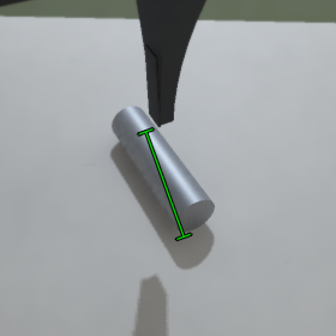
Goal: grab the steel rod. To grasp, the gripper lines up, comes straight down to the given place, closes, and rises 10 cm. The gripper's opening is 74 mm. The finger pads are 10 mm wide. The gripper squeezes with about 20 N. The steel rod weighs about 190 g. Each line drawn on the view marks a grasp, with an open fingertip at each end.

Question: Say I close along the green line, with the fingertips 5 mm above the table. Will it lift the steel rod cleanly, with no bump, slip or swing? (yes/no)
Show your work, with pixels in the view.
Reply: Open fingertips: (145, 131) and (183, 236)
Way in: a finger hits the steel rod at (135, 111).
Answer: no
